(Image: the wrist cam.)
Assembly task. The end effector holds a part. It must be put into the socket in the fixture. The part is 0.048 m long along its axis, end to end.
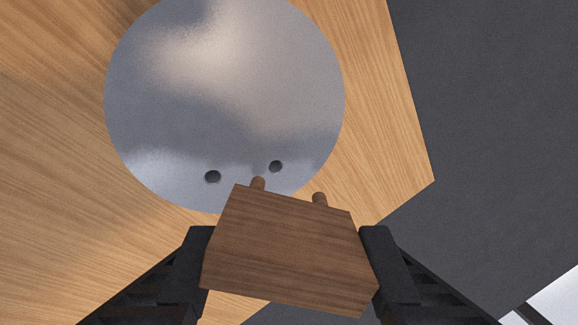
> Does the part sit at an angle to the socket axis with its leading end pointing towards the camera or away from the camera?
Away
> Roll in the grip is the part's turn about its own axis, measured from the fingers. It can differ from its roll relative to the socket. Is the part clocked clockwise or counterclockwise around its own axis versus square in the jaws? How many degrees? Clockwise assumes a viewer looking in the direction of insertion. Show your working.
Across its leading end, its midline runs from [251, 180] to [325, 198]
Square in the fingers, that would run from [250, 189] to [327, 189]
So it's rolled about 16° clockwise
Final answer: Clockwise, 16°
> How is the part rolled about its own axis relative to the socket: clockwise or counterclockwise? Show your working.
Across its leading end, its midline runs from [251, 180] to [325, 198]
Matched to the socket, that would run from [250, 189] to [327, 189]
So it's rolled about 16° clockwise
Final answer: Clockwise
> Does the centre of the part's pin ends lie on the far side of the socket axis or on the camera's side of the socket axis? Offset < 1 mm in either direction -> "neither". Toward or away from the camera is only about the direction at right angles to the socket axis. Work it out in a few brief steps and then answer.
Leading end at [288, 189], socket at [245, 172]
Gap along the axis ≈ 9.5 mm
Pushed straight in, it lands at [282, 177]
Its miss has a component of 19.8 px away from the camera
Scale that way ≈ 1.8 px/mm
Offset = 19.8 / 1.8 = 11.0 mm
Final answer: Far side
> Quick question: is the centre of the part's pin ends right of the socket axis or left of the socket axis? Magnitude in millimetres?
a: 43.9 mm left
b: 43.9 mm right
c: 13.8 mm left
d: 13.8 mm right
d
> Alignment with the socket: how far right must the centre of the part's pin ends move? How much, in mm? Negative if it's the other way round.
-13.8
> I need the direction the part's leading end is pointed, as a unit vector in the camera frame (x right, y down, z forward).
[0.00, -0.40, 0.92]
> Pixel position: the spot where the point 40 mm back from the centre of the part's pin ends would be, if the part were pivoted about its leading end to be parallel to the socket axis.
[333, 269]
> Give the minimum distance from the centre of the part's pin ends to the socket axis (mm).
17.6 mm
